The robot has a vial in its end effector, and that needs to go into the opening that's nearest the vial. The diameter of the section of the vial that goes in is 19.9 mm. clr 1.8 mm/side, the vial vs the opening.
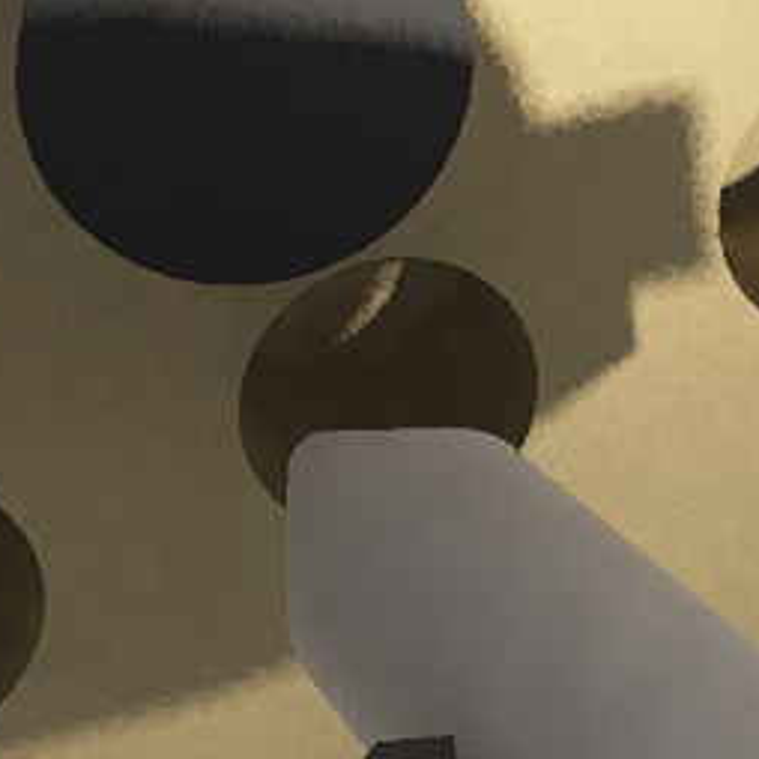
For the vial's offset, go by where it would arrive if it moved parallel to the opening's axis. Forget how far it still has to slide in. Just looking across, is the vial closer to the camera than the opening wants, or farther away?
farther away

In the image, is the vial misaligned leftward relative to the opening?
Yes

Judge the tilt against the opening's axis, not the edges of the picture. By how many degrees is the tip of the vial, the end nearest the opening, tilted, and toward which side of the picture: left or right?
16.6° to the left

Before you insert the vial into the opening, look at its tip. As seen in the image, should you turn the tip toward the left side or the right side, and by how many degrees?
The right side, 16.6 degrees

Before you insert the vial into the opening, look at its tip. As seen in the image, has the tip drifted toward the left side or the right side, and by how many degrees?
The left side, 16.6 degrees
